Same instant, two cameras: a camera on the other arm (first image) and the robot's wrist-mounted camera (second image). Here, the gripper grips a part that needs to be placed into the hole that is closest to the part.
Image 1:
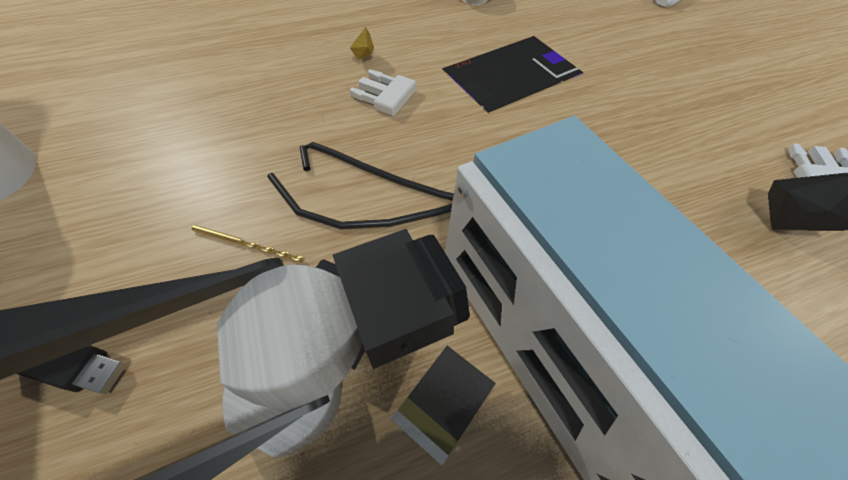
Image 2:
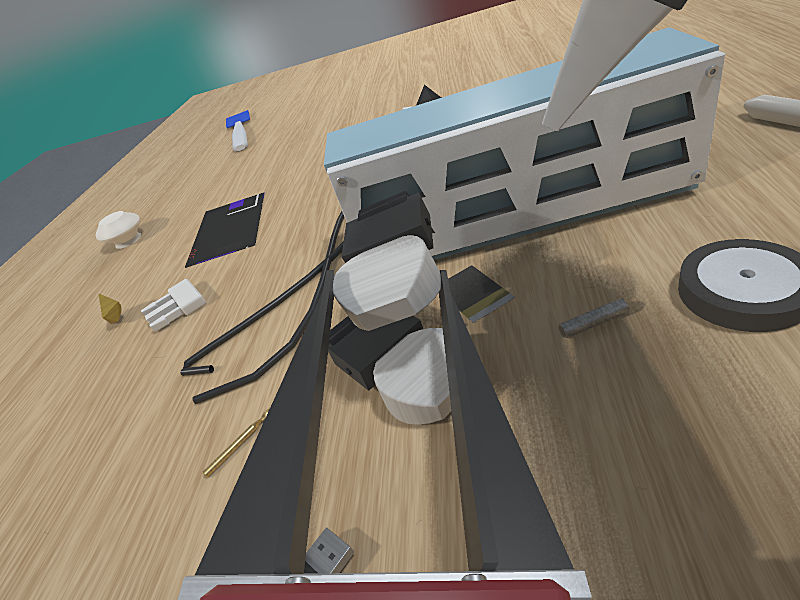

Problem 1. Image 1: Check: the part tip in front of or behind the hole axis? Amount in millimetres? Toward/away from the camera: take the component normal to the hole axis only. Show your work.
Image 1: tip at (449, 270), hole at (489, 256)
Image 2: tip at (387, 210), hole at (389, 193)
Let g be the gap along the axis, d the offset away from image 1's camera, and s the offset downward in image 1
s ≈ -1.5 mm
In image 1 it looks 13.9 mm out along the axis: 0.91 g + 0.4 d = 13.9
In image 2 it looks 7.5 mm out along the axis: 0.45 g + 0.87 d + 0.2 s = 7.5
Solving: g = 14.7 mm, d = 1.4 mm
Final answer: 1.4 mm behind

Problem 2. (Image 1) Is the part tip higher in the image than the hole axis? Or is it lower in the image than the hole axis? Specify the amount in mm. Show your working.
Tip at (449, 270), hole at (489, 256)
Gap along the axis ≈ 14.5 mm
Pushed straight in, it lands at (486, 252)
Its miss has a component of 4.5 px toward the top of the picture
Scale that way ≈ 2.98 px/mm
Offset = 4.5 / 2.98 = 1.5 mm
Final answer: 1.5 mm higher

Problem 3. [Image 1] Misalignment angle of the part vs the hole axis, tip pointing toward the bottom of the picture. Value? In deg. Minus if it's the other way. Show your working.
Tip at (449, 270)
50 mm back along its center line: (298, 329)
If it were straight, that would be at (301, 340)
The difference has a component of 11.2 px toward the top of the picture
At about 3.39 px/mm, that's 11.2 / 3.39 = 3.3 mm
Its tail end leans asin(3.3 / 50) = 4° that way, so its tip points toward the bottom of the picture
Final answer: +4

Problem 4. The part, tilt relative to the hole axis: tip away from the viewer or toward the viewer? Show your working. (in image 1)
If it were straight, the part would be seen about 73° from end-on
It's seen about 75° from end-on
Its tail end leans 75 - 73 = 2° away from the viewer, so its tip points toward the viewer
Final answer: Toward

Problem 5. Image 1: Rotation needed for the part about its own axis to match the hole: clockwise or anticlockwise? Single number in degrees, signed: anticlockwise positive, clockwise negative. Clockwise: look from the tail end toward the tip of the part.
-10

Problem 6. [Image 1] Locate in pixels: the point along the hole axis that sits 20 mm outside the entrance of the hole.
(437, 281)

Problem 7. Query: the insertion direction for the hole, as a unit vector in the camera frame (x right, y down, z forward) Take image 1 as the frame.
[0.88, -0.39, 0.27]

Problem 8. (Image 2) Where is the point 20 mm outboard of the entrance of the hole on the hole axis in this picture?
(392, 213)

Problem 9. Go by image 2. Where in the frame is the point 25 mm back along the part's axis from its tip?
(387, 240)

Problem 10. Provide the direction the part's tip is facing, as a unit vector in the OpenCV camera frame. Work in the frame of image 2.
[-0.01, -0.66, 0.75]

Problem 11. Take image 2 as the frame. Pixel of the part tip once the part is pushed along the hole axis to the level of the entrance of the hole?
(386, 196)
